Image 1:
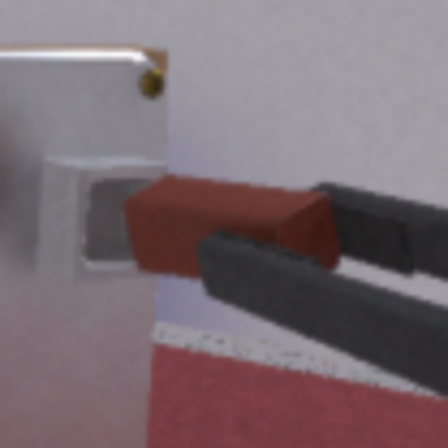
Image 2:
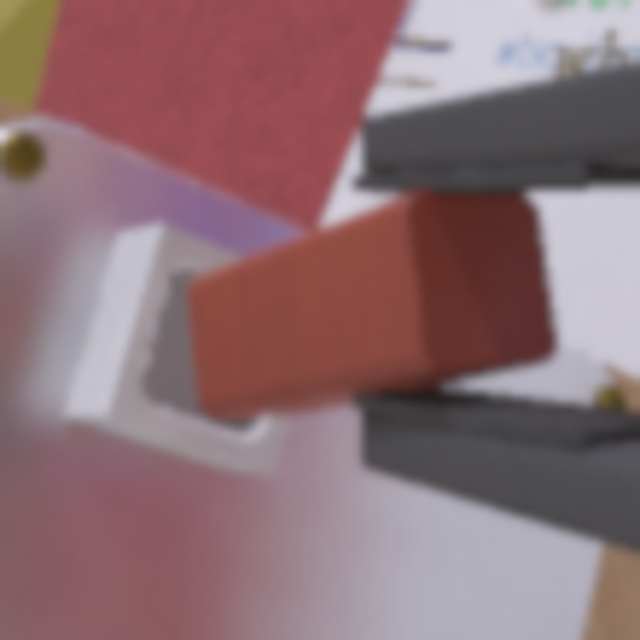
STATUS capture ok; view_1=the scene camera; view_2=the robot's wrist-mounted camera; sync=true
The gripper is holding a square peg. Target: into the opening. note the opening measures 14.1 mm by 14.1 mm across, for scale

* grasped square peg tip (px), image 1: (154, 222)
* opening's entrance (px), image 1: (120, 222)
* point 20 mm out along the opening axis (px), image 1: (195, 241)
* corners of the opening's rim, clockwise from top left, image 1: (91, 183), (154, 181), (148, 261), (85, 265)
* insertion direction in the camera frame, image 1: [-0.59, -0.15, 0.79]
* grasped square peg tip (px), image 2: (254, 346)
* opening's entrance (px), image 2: (219, 351)
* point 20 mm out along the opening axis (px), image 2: (330, 348)
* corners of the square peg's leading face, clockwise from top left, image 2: (183, 276), (306, 274), (322, 412), (198, 422)
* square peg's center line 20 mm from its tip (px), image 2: (374, 311)
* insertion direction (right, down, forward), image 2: [-0.59, 0.08, 0.80]
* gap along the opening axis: 9.2 mm
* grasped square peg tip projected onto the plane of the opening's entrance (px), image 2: (207, 347)
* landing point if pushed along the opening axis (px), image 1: (120, 214)
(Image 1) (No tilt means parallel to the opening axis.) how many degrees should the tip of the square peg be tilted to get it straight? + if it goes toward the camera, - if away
-6°
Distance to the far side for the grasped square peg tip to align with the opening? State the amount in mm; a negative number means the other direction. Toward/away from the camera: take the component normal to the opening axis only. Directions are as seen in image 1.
0.4
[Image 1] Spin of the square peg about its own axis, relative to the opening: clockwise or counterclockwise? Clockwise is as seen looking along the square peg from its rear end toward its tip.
counterclockwise
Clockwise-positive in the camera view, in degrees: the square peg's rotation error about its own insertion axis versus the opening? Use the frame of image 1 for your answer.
-21°
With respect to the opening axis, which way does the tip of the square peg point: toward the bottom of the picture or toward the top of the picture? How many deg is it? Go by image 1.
4 deg down
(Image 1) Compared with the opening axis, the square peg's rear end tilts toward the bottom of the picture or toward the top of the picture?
up
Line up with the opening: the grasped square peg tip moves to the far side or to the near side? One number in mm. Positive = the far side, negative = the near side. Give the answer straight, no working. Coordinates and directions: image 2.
1.4
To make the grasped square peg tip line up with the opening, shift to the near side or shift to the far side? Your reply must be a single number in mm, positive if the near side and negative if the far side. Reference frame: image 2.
-1.4
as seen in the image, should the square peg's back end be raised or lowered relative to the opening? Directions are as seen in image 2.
it should be lowered.
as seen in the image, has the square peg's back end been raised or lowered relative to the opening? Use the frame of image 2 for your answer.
it's been raised.
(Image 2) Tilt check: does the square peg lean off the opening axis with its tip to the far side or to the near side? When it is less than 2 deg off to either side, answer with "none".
none
